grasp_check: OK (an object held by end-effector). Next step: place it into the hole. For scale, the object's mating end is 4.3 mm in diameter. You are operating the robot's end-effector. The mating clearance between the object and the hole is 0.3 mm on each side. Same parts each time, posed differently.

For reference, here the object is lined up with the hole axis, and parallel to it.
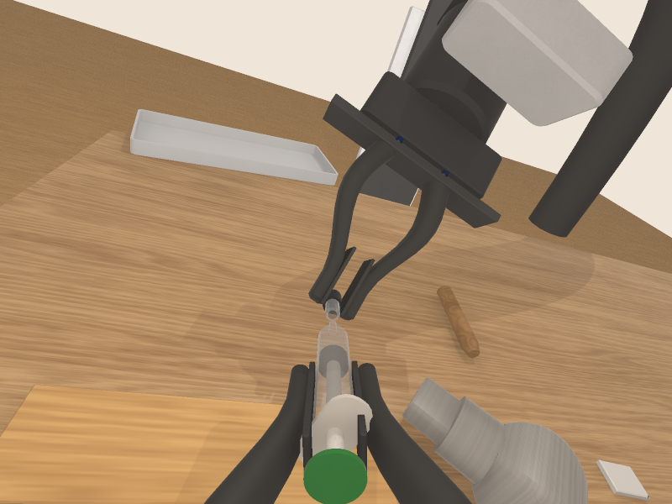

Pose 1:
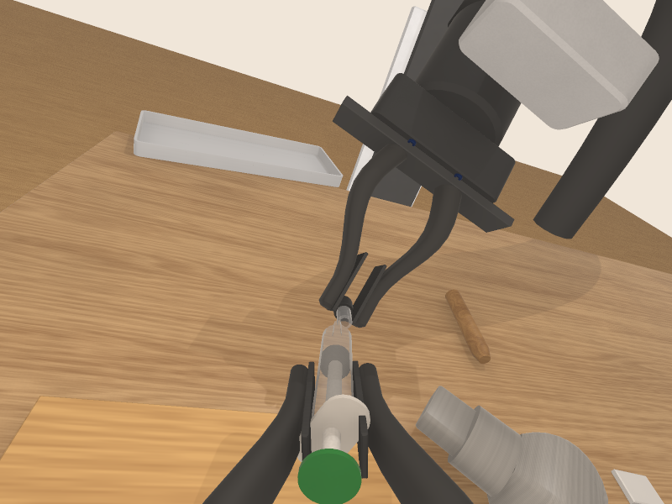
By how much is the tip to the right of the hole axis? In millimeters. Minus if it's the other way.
-3.5
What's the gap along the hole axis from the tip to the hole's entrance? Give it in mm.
5.3 mm

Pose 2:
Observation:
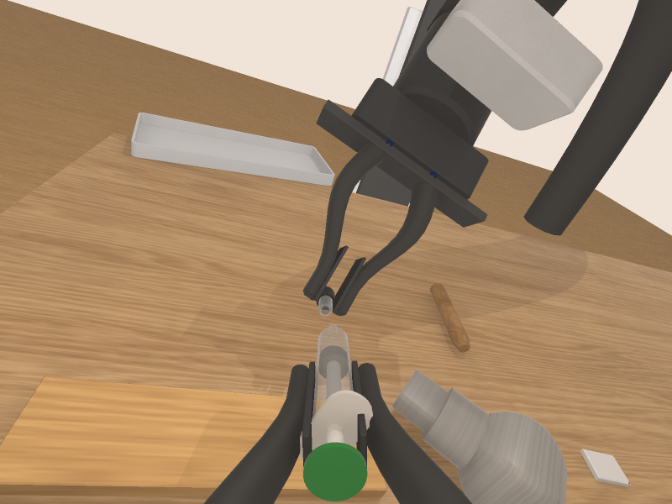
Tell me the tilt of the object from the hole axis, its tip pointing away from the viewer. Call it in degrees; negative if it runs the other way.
+2
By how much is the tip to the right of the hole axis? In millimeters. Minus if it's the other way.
+3.9
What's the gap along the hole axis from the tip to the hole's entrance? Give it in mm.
20.1 mm

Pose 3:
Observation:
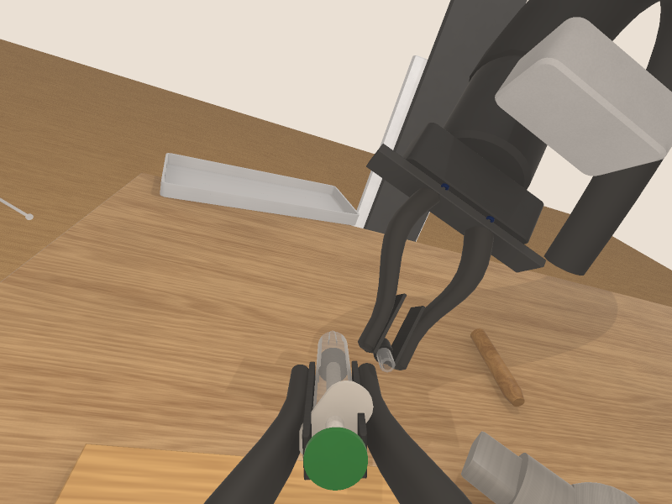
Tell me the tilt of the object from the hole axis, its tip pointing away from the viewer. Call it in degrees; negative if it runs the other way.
+1
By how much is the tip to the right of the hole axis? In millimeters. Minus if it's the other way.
-23.6
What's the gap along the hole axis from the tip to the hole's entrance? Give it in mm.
0.4 mm

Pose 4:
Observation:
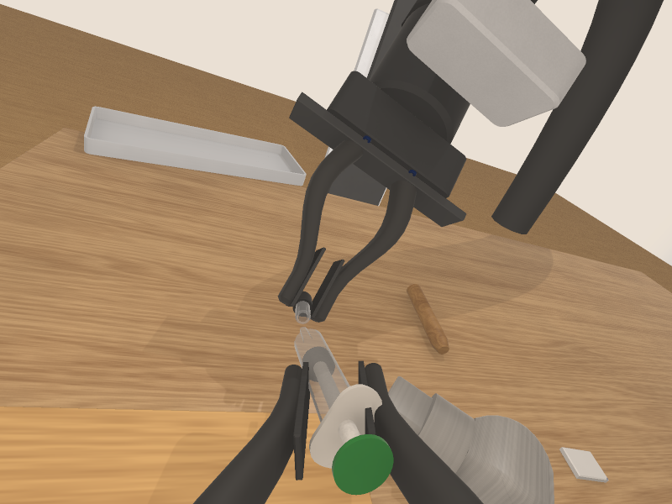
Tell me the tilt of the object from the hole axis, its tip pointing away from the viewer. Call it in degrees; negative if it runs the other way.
+3
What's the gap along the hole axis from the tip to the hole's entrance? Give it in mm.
8.4 mm

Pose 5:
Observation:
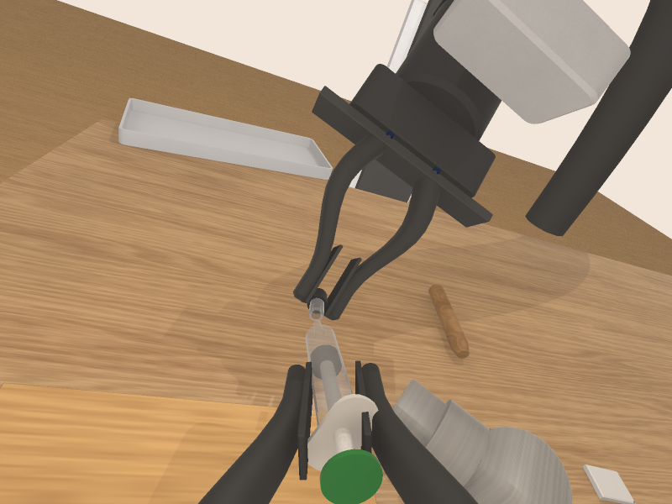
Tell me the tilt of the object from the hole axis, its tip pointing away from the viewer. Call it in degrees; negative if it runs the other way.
+1
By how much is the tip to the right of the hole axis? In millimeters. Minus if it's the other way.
+0.7
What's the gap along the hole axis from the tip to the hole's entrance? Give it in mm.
6.4 mm
